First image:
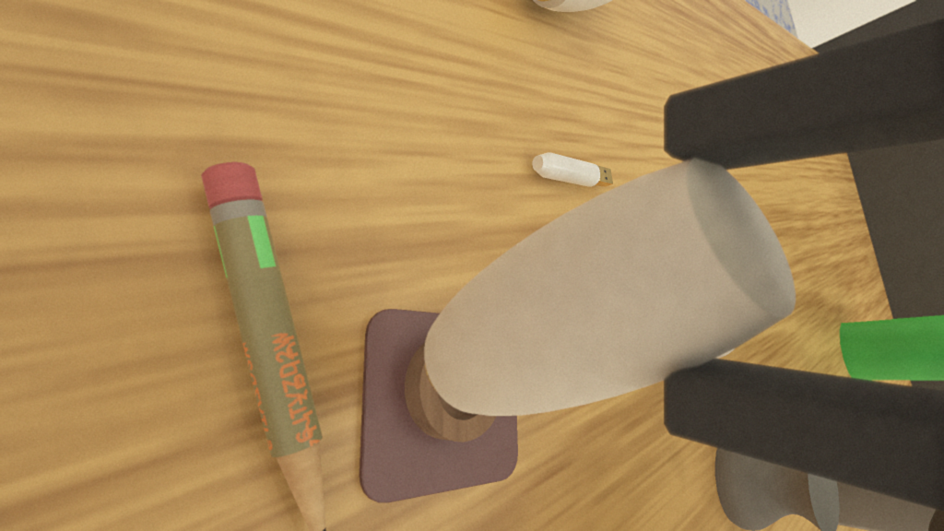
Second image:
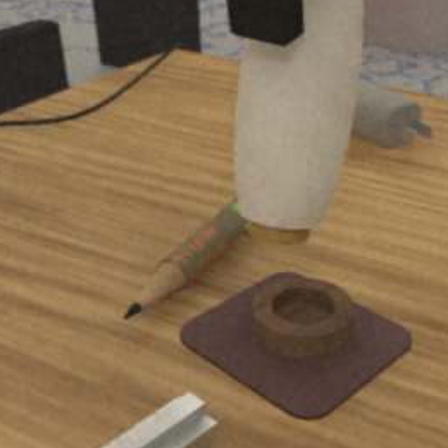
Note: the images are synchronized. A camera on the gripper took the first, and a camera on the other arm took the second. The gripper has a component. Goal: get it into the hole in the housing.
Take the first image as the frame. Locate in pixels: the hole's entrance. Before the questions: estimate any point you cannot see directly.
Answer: (464, 385)

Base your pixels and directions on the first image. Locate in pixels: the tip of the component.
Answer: (455, 366)

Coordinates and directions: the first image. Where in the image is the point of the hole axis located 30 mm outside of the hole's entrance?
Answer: (533, 386)

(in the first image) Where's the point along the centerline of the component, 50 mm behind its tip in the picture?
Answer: (596, 300)

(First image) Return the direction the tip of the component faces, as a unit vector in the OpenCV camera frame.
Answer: [-0.57, 0.41, 0.71]

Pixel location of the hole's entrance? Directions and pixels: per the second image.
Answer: (303, 305)

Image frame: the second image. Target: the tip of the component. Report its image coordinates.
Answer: (278, 234)

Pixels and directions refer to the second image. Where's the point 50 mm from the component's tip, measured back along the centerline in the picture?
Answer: (299, 75)

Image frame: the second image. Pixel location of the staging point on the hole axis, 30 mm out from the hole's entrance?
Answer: (307, 223)

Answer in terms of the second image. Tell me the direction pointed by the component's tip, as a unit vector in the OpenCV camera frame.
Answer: [-0.14, 0.91, 0.40]

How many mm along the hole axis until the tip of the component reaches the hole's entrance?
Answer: 17 mm

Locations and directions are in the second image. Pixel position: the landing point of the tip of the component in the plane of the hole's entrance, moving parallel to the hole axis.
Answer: (277, 279)

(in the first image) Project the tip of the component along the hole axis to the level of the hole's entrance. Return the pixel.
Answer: (420, 367)

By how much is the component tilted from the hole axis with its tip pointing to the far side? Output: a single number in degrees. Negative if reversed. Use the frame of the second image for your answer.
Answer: -12

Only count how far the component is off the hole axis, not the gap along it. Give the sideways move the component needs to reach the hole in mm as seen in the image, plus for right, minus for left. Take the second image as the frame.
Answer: +9 mm

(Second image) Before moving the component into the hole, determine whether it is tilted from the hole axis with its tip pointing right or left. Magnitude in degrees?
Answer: Left, 6 degrees

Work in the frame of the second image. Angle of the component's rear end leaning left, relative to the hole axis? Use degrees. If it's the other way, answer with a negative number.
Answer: -6

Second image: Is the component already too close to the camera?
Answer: No
